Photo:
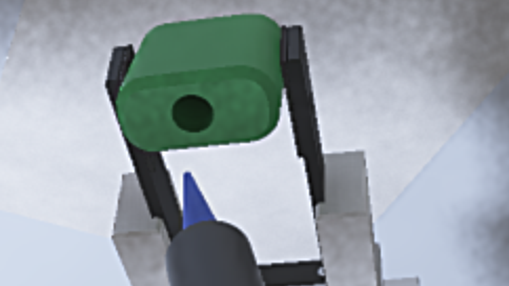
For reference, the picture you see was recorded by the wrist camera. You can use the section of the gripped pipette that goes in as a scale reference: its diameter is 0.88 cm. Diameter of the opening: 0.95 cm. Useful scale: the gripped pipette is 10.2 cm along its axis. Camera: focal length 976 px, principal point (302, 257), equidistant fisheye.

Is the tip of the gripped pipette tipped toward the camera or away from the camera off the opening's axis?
away
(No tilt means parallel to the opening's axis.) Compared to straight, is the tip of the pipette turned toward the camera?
No
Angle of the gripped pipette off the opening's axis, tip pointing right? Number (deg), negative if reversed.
-13.4
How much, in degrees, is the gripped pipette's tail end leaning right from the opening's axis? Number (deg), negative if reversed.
+13.4
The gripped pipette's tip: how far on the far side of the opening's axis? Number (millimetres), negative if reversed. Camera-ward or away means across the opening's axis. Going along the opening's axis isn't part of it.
+3.0
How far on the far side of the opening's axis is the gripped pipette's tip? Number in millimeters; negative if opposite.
+3.0
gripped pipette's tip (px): (187, 174)
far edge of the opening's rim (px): (187, 131)
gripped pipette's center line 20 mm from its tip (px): (200, 224)
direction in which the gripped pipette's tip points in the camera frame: [-0.22, -0.54, 0.81]
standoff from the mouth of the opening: 20.4 mm
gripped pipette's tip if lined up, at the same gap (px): (179, 159)
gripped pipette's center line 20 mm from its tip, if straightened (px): (173, 229)
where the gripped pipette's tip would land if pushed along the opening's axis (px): (199, 128)
